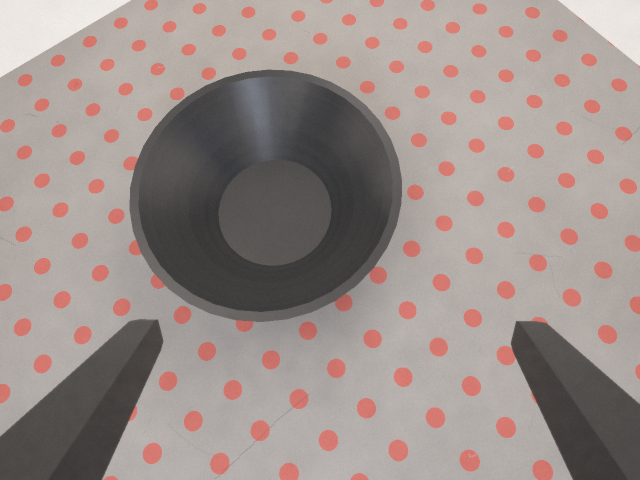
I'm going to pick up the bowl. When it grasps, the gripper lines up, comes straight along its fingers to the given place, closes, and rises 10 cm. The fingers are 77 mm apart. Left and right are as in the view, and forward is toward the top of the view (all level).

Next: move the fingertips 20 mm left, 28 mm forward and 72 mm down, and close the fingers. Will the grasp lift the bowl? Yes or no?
No

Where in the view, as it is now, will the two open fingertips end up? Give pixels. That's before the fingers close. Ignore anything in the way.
(189, 277) and (381, 277)

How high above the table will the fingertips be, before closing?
15 mm

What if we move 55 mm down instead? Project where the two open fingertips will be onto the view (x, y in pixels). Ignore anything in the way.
(222, 345) and (448, 346)

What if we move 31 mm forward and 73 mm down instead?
(238, 268) and (430, 268)

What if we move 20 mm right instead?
(250, 330) and (607, 332)

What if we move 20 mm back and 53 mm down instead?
(217, 407) and (455, 410)

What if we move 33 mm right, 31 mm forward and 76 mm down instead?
(319, 269) and (510, 269)
